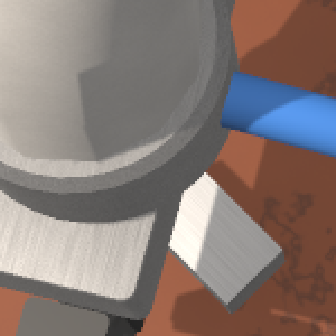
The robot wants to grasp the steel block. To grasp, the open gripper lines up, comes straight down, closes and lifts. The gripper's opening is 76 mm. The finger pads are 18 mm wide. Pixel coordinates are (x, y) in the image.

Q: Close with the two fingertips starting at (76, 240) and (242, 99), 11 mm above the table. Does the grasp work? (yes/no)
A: yes
